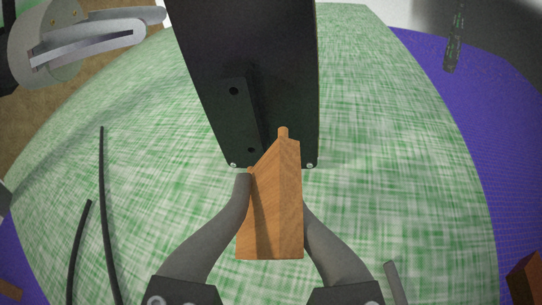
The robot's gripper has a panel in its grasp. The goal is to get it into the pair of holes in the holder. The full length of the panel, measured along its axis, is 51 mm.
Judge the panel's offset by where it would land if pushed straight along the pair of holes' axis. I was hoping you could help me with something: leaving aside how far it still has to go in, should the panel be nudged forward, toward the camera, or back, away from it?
forward

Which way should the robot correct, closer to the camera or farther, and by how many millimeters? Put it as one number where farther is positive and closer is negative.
-1.1 mm

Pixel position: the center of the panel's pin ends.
(264, 150)

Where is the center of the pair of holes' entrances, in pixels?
(243, 123)

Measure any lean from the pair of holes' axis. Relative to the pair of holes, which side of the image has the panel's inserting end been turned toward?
Left

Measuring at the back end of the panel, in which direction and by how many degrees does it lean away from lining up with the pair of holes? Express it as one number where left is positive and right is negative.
-9°

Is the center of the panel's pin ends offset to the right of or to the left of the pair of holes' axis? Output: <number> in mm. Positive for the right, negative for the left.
13.8

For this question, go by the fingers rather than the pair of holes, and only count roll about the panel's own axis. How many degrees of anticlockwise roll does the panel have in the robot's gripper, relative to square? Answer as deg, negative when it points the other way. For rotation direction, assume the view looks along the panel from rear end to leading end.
-22

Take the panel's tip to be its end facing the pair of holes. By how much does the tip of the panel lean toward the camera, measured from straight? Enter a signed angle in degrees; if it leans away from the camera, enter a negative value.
10°

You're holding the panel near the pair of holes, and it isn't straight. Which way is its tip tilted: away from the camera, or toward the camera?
toward

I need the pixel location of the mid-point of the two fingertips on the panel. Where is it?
(267, 177)

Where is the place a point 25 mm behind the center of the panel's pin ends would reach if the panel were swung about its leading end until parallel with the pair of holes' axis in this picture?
(255, 194)

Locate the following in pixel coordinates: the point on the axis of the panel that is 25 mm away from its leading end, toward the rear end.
(262, 200)

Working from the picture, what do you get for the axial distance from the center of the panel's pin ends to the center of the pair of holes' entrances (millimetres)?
13.9 mm

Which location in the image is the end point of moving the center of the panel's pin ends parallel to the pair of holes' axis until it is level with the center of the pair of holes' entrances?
(268, 131)

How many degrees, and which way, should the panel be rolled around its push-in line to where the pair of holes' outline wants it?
33° counterclockwise.

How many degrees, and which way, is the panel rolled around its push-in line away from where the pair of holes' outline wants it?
33° clockwise.

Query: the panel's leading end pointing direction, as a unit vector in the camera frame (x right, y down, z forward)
[0.02, -0.88, 0.48]
